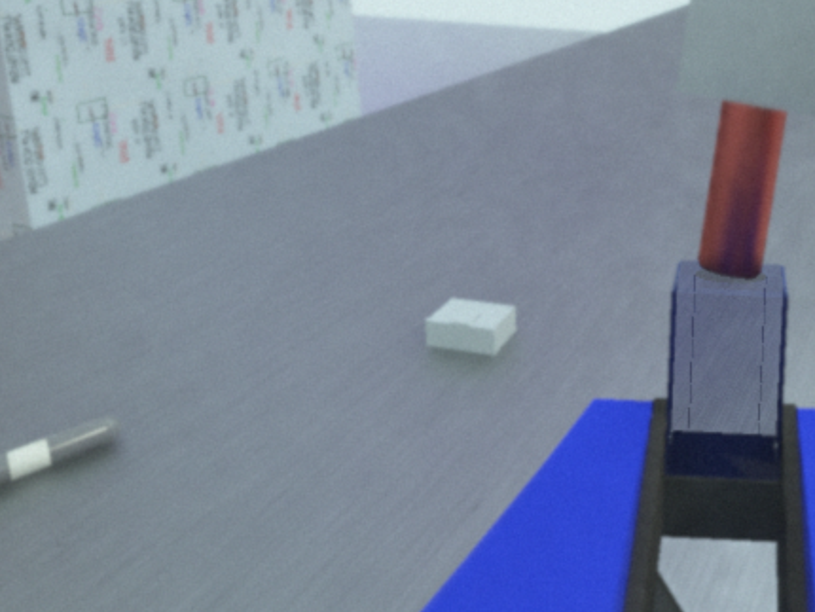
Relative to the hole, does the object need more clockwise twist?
No.
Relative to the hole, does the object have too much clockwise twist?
Yes.
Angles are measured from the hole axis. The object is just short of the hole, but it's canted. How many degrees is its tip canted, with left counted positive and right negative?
+6°
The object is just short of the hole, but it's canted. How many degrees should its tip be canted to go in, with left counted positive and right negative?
-6°
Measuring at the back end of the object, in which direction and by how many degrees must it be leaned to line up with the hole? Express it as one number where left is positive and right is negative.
+6°
